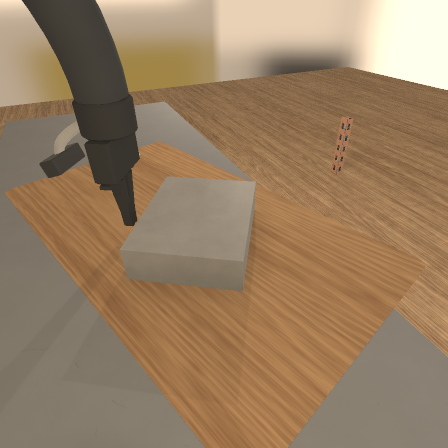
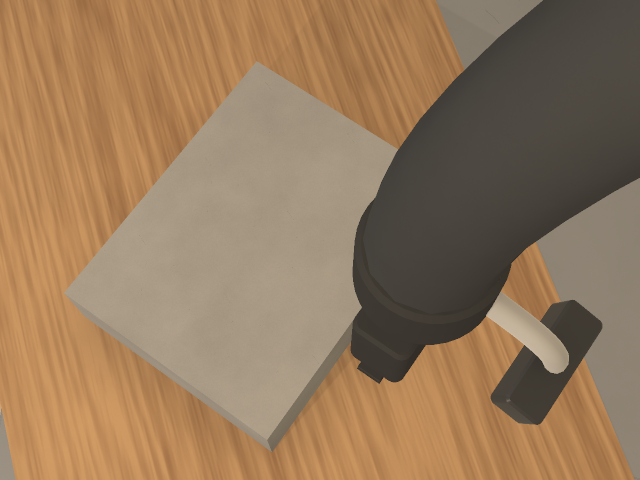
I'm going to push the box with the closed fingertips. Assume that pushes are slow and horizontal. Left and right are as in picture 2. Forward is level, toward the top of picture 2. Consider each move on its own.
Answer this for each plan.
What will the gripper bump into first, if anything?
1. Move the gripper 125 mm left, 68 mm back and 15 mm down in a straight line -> The box
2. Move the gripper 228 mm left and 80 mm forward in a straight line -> The box
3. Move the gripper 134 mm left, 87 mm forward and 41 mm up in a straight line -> The box
